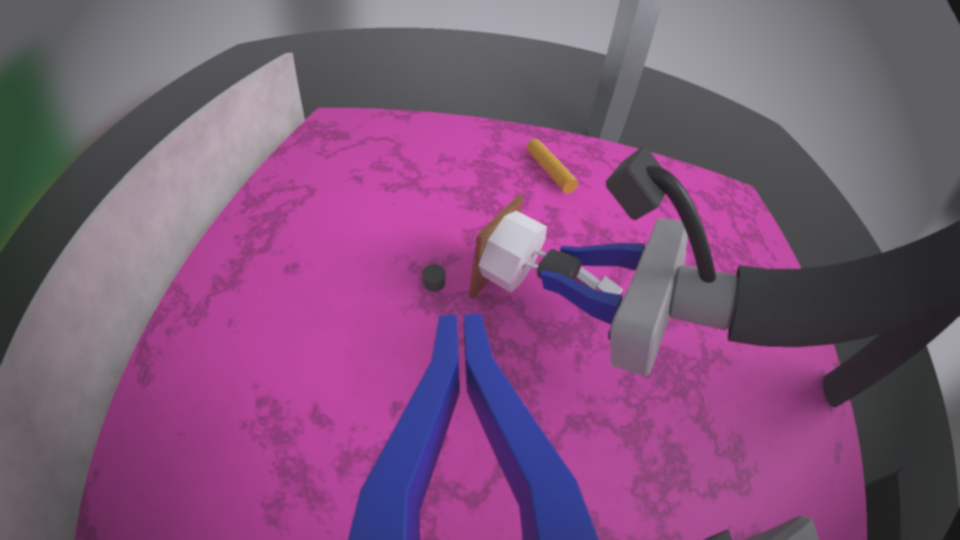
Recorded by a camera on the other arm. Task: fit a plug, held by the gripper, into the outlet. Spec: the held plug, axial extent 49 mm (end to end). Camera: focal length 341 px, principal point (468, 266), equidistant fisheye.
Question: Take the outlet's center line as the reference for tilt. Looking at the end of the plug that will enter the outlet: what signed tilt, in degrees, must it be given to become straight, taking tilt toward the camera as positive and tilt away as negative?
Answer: 9°
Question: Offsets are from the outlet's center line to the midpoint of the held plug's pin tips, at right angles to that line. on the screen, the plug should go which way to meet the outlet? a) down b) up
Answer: a
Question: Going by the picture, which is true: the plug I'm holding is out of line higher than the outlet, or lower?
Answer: higher
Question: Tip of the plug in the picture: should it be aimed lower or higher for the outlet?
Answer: higher
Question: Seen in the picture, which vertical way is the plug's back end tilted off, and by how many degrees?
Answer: Up, 7°
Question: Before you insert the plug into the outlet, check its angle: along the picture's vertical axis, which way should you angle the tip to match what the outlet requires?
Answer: Up
